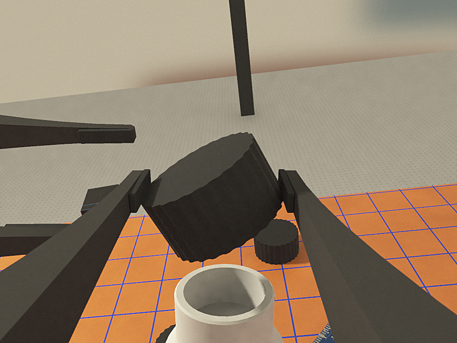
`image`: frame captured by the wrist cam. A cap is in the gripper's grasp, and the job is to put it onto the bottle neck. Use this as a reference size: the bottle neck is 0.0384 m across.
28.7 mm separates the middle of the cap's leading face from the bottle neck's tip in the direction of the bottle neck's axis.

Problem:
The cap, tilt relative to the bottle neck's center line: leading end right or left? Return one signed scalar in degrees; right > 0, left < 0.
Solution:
28.9
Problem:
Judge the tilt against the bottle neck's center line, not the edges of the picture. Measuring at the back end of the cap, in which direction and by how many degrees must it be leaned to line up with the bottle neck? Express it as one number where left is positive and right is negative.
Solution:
-28.9°
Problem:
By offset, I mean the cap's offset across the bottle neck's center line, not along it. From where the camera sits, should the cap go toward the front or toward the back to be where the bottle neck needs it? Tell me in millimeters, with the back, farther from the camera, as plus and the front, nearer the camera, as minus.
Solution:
-2 mm
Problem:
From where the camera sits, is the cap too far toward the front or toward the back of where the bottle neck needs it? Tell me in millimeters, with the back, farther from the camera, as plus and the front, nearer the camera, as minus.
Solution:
+2 mm
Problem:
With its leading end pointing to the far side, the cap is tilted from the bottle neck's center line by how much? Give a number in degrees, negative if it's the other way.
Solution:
2.6
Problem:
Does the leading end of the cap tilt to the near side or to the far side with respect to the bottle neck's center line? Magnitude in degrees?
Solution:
2.6 deg to the far side
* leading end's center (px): (228, 219)
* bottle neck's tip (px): (224, 289)
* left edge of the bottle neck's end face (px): (176, 289)
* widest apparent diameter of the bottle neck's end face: 96 px
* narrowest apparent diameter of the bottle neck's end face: 57 px
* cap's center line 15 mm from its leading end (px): (208, 186)
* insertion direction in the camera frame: [0.00, 0.95, 0.31]
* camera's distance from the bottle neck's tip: 16.0 cm
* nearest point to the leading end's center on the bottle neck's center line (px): (224, 221)
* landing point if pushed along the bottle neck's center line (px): (228, 287)
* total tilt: 29.0 deg
